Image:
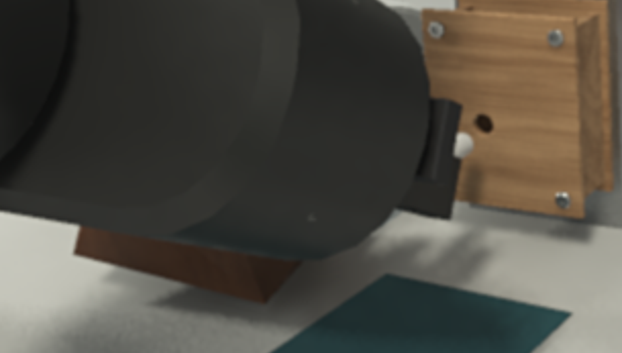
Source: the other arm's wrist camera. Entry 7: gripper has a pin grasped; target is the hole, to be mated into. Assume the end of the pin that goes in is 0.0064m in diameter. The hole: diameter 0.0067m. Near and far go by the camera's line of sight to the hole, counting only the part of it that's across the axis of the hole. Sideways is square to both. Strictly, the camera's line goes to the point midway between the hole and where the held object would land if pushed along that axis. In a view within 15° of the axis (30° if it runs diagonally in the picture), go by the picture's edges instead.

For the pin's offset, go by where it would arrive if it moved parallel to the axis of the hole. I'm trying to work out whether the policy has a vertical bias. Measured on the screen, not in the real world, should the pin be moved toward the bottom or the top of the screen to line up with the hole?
Top
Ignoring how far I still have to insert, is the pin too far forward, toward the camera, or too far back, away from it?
It's too far back.
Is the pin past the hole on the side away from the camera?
Yes
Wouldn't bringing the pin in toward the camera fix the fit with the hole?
Yes
